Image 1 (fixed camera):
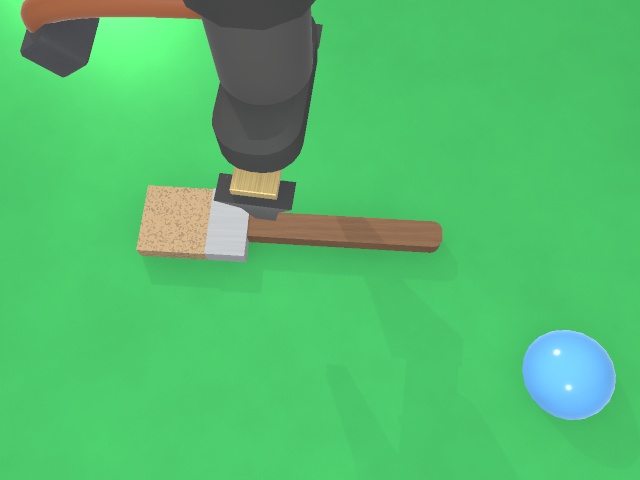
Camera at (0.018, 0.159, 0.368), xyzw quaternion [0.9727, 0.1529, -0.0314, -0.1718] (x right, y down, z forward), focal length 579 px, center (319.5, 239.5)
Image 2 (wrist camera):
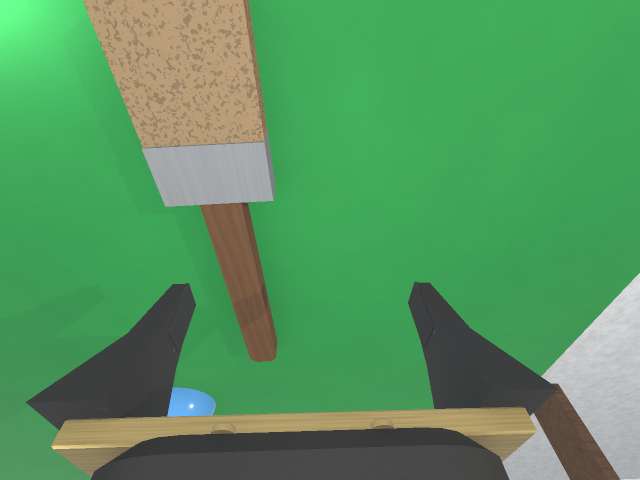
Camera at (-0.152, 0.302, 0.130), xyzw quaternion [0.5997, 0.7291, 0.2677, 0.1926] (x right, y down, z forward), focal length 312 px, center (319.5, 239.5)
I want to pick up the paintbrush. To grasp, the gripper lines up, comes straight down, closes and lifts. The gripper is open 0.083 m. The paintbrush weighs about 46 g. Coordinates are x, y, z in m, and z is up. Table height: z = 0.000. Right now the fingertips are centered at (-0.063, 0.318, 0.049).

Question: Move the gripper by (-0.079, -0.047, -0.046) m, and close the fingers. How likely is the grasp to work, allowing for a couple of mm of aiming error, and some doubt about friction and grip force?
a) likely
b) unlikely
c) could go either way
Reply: a

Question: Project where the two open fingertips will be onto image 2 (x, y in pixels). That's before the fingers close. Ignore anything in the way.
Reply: (69, 0) and (332, 10)

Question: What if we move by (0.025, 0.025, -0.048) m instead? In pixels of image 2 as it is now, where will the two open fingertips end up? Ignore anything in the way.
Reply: (266, 263) and (412, 262)

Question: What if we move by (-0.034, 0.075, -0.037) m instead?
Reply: (390, 197) and (571, 199)
